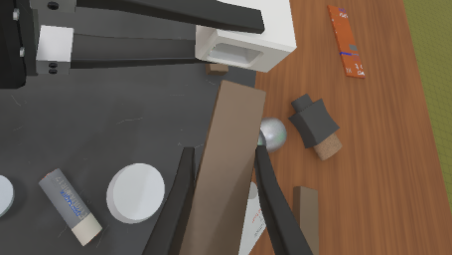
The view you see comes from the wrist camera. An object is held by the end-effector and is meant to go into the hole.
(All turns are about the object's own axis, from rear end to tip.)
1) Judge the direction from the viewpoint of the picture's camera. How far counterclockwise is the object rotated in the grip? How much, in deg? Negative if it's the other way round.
-10
